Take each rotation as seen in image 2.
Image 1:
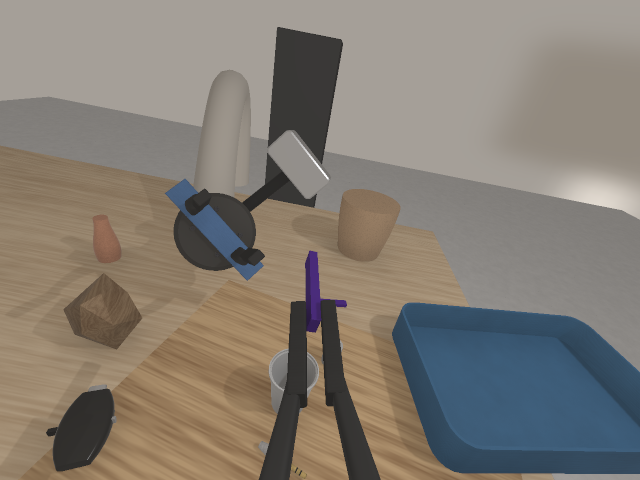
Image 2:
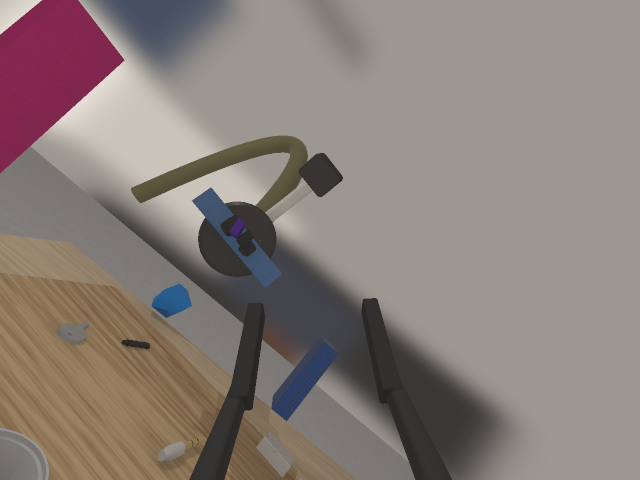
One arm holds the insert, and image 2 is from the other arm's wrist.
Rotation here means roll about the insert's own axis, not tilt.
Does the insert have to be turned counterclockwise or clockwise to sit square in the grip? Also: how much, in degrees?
18 degrees clockwise

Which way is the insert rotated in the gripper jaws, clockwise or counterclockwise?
Counterclockwise
